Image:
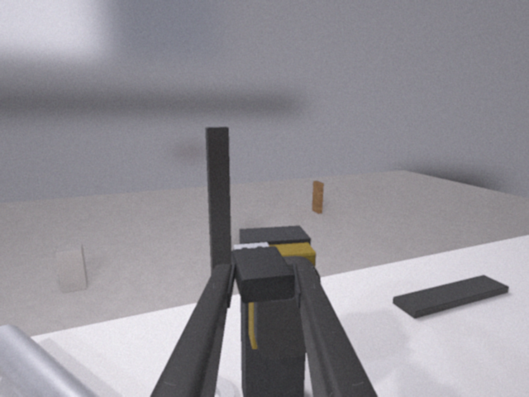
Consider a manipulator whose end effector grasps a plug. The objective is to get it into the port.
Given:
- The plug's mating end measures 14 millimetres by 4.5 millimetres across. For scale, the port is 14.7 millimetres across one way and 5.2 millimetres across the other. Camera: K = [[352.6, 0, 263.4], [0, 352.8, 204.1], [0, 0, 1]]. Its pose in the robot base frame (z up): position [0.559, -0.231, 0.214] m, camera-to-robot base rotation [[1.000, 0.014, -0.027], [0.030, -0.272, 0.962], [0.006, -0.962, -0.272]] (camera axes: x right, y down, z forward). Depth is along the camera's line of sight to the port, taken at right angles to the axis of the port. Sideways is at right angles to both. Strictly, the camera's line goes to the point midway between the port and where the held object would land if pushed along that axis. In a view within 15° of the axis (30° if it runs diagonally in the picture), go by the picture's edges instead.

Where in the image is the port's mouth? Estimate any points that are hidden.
[282, 295]
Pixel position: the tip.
[250, 248]
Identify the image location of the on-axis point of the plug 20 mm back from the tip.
[259, 269]
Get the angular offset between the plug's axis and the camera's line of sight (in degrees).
25
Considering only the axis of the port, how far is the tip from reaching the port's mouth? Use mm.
21.2 mm
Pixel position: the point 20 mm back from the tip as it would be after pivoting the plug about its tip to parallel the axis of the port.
[258, 269]
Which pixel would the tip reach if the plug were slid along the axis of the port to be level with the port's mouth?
[243, 231]
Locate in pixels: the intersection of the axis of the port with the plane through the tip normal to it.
[293, 318]
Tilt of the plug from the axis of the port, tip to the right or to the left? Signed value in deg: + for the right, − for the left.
-1
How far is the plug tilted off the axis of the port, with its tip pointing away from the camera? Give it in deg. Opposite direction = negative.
0
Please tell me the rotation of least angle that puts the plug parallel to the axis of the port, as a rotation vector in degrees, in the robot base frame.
[0, 0, -1]
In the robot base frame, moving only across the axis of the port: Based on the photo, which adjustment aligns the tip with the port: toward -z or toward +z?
-z
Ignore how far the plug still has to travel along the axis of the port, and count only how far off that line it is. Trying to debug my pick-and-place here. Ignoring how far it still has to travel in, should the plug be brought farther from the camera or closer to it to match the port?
Farther
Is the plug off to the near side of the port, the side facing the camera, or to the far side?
near
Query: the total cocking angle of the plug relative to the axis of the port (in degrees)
1
